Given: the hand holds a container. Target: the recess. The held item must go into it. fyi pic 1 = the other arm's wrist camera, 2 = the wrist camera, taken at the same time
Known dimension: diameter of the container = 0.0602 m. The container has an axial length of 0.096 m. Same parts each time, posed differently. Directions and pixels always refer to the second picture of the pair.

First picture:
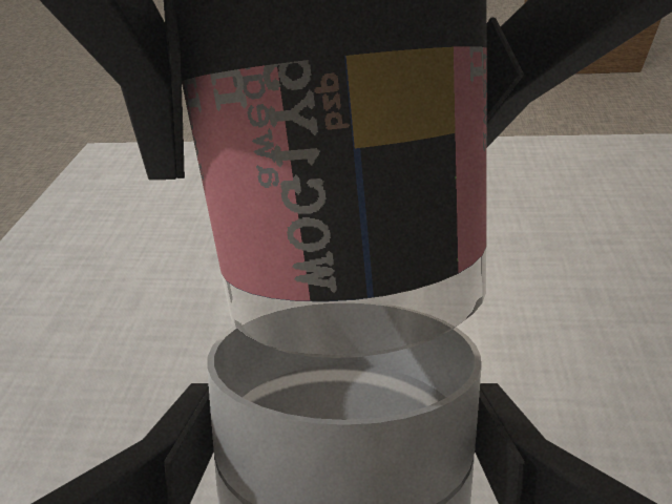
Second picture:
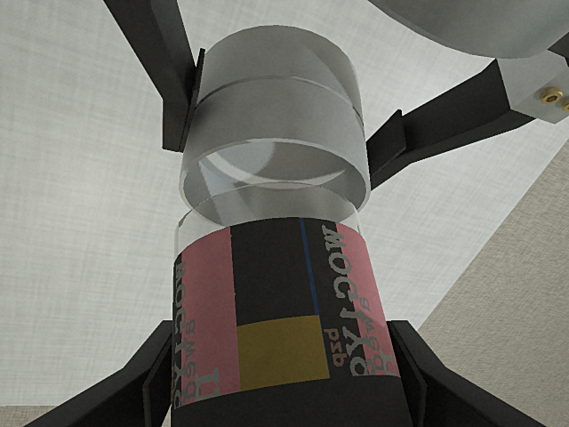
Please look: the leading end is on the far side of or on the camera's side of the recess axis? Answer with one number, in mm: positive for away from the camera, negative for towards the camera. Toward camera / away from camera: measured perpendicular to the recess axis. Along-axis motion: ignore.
-2.6
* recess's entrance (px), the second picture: x=275, y=197
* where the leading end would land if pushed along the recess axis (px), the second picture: x=269, y=194

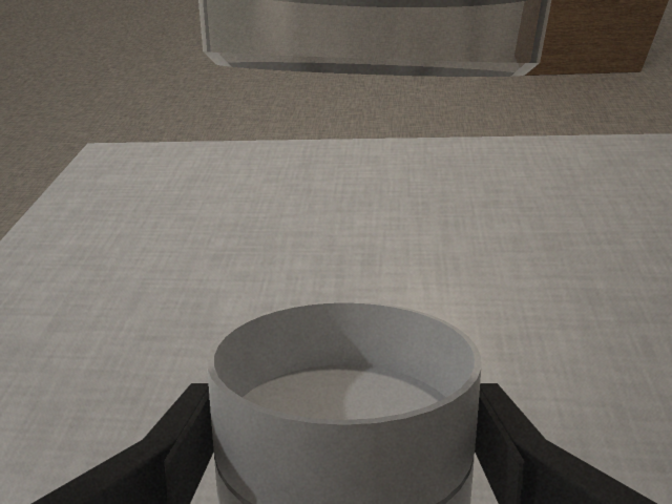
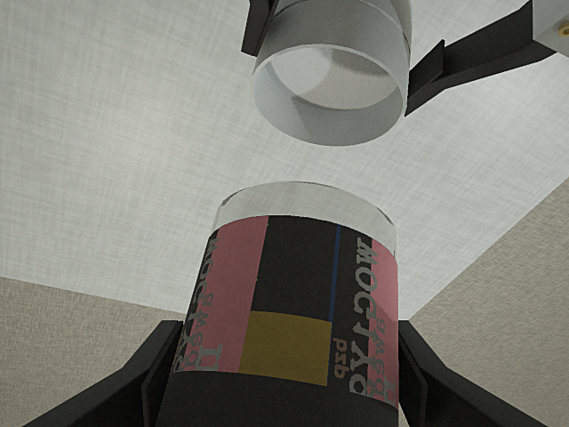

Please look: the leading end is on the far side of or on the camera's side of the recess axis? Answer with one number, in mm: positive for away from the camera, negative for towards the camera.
-15.1
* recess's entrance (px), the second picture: x=325, y=105
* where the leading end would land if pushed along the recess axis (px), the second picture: x=330, y=81

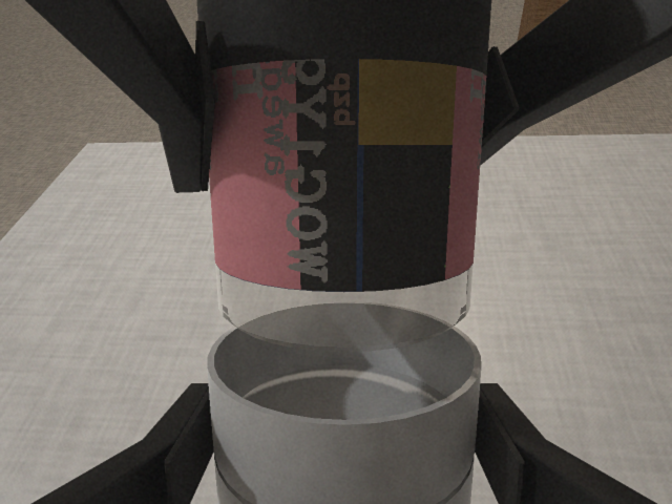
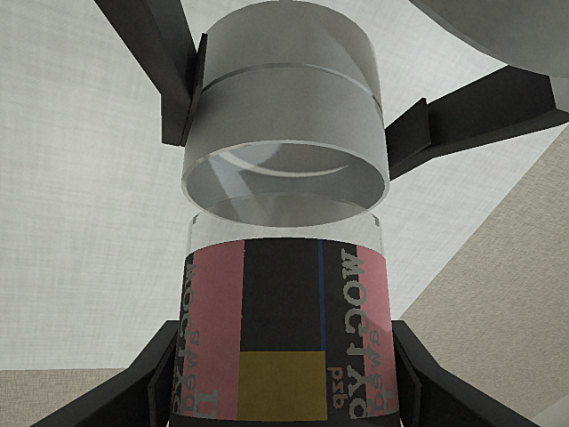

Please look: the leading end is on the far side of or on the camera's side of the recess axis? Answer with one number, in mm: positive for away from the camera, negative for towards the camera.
0.0
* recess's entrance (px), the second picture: x=285, y=195
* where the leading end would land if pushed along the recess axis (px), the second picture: x=285, y=195

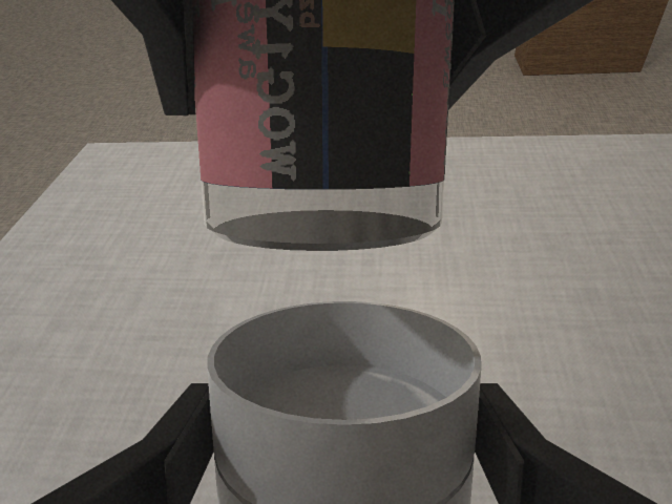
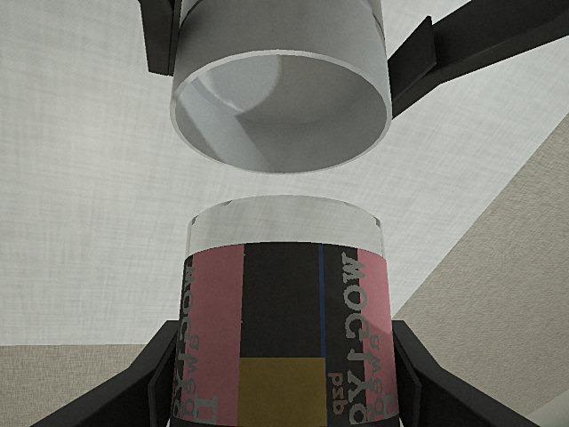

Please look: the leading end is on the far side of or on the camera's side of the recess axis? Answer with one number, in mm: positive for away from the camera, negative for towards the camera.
12.2
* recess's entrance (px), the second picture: x=281, y=128
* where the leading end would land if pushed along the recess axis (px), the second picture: x=285, y=148
